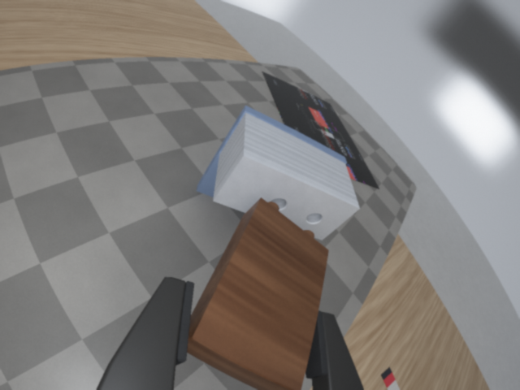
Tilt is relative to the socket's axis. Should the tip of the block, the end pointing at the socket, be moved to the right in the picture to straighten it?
No

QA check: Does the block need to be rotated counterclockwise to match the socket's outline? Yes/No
Yes

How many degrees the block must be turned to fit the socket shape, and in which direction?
4° counterclockwise

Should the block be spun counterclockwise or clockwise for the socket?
Counterclockwise

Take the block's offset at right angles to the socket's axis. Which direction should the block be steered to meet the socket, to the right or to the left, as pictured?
It should be steered to the right.

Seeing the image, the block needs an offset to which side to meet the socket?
The right

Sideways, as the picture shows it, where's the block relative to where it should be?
Too far left

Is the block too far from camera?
No

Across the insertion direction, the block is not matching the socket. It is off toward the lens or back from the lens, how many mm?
Toward the lens, 3.0 mm.

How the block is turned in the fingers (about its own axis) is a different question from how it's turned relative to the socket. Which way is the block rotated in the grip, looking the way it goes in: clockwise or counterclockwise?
clockwise

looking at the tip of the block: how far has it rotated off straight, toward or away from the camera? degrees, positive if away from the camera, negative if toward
+13°
